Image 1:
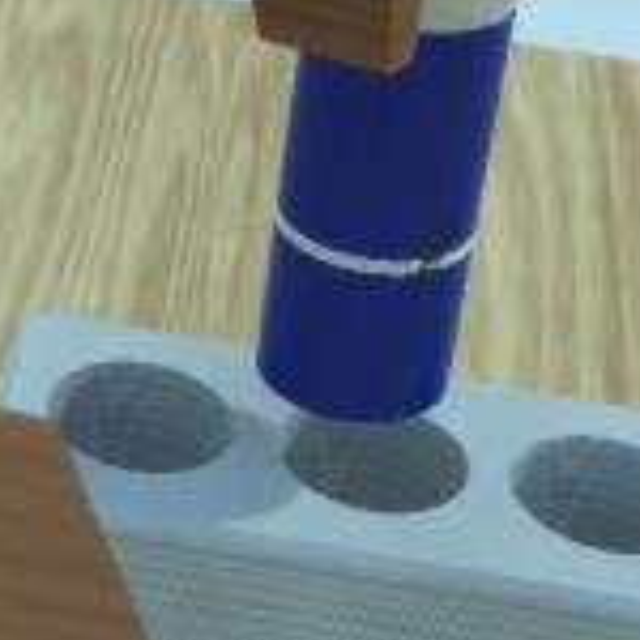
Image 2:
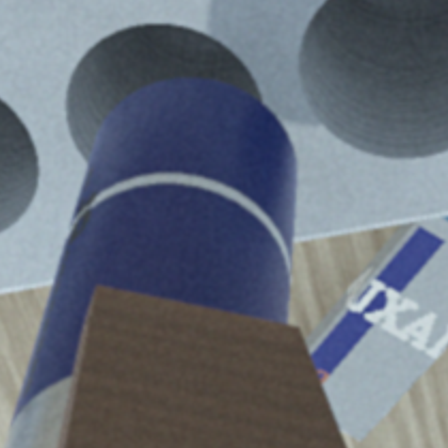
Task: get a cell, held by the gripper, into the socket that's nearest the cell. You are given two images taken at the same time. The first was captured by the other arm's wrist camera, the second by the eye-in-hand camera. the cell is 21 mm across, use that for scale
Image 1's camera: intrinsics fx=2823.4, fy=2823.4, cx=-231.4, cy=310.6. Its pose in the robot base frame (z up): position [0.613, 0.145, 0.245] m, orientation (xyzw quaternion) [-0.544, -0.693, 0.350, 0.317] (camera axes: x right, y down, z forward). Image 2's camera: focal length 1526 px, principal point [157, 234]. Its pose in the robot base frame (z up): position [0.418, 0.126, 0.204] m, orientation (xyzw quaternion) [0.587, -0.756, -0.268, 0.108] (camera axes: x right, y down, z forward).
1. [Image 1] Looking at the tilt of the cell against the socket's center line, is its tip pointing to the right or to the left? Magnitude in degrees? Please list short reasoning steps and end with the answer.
Tip at [350, 371]
30 mm back along its center line: [389, 132]
If it were straight, that would be at [400, 135]
The difference has a component of 12.2 px to the left
At about 9.78 px/mm, that's 12.2 / 9.78 = 1.2 mm
Its rear end leans asin(1.2 / 30) = 2° that way, so its tip points to the right
Final answer: Right, 2°

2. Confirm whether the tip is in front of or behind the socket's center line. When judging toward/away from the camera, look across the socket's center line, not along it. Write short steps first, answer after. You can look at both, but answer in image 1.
Image 1: tip at [350, 371], socket at [372, 454]
Image 2: tip at [194, 168], socket at [164, 115]
Let g be the gap along the axis, d the offset away from image 1's camera, and s the offset to the right in image 1
s ≈ -4.1 mm
In image 1 it looks 8.4 mm out along the axis: 0.82 g + 0.57 d = 8.4
In image 2 it looks 4.5 mm across the axis (right is positive): 0.46 d - 0.89 s = 4.5
Solving: g = 9.0 mm, d = 1.9 mm
Final answer: Behind
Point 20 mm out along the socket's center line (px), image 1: [405, 304]
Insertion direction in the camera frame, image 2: [0.15, -0.53, 0.83]
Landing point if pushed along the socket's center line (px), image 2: [205, 127]
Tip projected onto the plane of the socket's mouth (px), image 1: [337, 436]
